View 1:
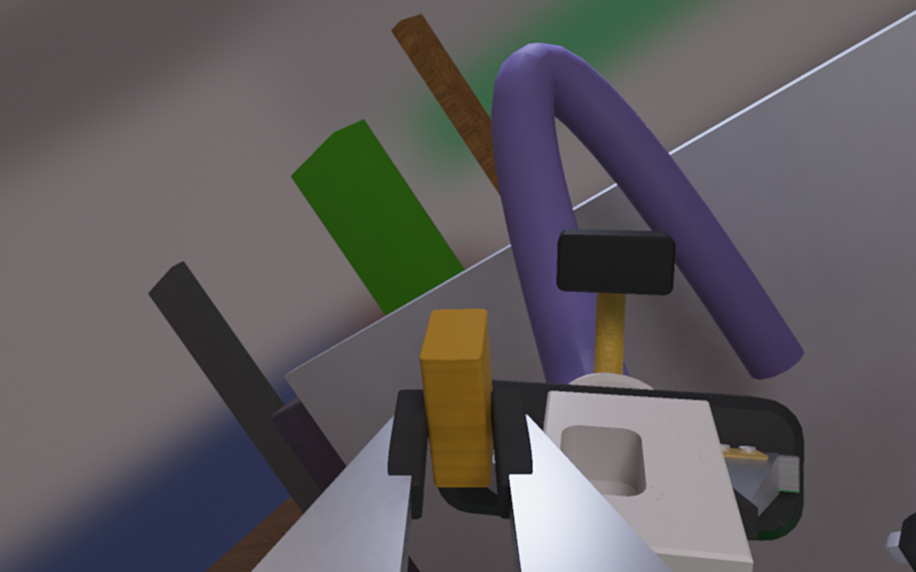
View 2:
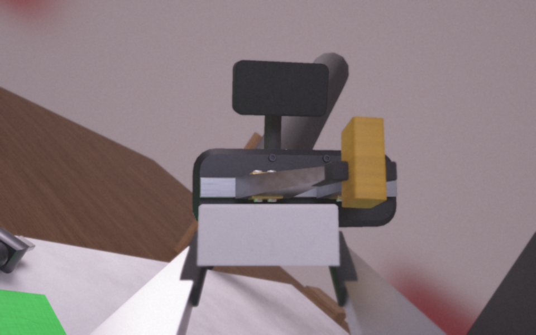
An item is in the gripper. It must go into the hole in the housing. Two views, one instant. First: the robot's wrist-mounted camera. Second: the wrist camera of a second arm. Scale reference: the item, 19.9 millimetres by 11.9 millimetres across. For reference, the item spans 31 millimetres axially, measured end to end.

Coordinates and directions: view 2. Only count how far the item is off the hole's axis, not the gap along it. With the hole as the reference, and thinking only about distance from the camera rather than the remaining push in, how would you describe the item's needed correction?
Closer to the camera
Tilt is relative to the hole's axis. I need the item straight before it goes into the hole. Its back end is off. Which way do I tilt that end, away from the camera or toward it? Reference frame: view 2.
Toward the camera.
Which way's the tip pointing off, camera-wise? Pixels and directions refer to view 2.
Toward the camera.
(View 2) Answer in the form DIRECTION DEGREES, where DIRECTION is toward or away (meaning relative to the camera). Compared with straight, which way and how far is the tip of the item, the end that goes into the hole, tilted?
toward 6
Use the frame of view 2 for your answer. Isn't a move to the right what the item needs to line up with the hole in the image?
No
